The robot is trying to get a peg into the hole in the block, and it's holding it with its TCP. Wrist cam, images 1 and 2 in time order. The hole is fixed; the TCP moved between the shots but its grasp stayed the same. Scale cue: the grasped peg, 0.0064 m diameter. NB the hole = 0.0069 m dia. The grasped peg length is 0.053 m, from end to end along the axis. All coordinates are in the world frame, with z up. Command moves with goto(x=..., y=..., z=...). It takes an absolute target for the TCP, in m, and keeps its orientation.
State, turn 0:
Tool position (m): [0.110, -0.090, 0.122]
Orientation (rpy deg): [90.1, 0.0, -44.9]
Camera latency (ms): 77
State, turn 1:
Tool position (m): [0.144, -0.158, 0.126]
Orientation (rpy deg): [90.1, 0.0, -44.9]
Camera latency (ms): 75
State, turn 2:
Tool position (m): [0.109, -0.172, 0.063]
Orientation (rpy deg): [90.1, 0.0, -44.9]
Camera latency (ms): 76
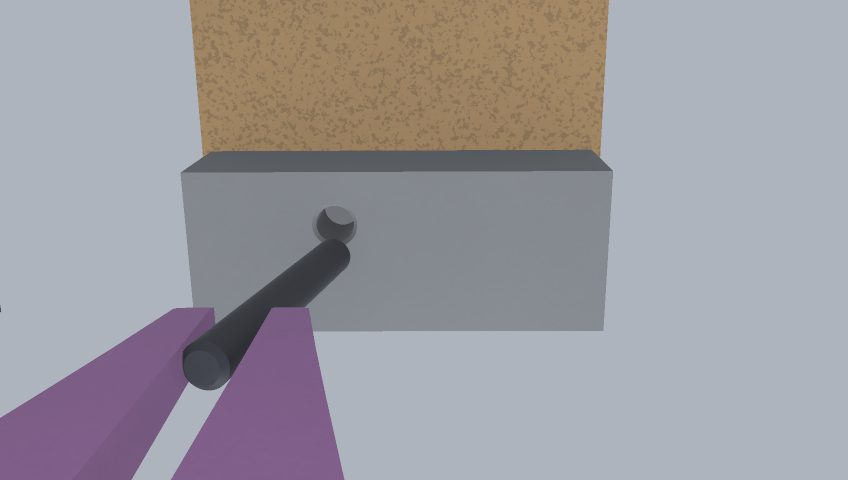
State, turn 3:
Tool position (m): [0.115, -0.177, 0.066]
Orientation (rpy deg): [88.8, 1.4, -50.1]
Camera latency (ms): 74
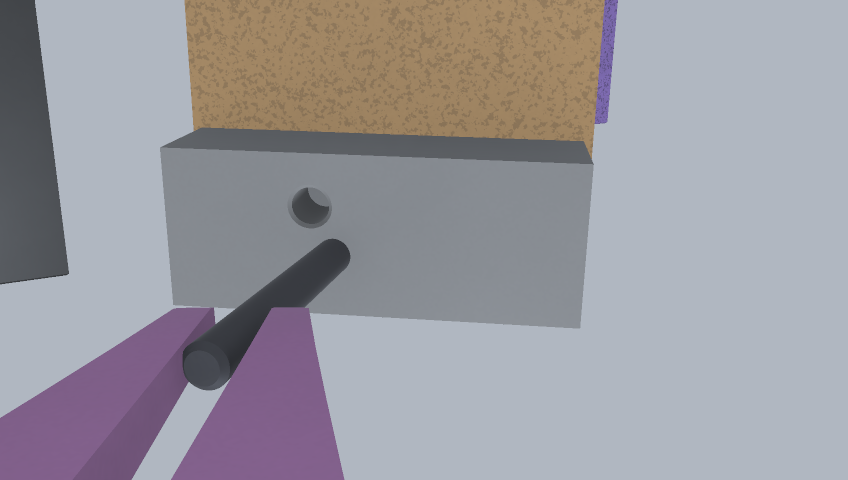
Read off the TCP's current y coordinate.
-0.177
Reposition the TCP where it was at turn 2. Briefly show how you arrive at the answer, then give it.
Now at [0.115, -0.177, 0.066]
Move by [-0.006, 0.005, -0.003]
x: 0.115 - 0.006 = 0.109
y: -0.177 + 0.005 = -0.172
z: 0.066 - 0.003 = 0.063
Answer: goto(x=0.109, y=-0.172, z=0.063)
